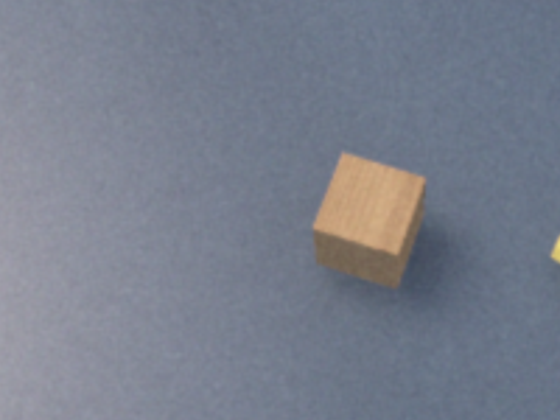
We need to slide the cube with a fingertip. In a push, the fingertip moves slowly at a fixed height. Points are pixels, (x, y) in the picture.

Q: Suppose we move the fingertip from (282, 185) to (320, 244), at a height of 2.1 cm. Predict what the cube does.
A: It slides, and turns counterclockwise by about 40° (seen from above).

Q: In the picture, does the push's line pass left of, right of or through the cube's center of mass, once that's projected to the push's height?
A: Left of it

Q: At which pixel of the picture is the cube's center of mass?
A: (370, 221)

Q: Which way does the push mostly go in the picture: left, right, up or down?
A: down
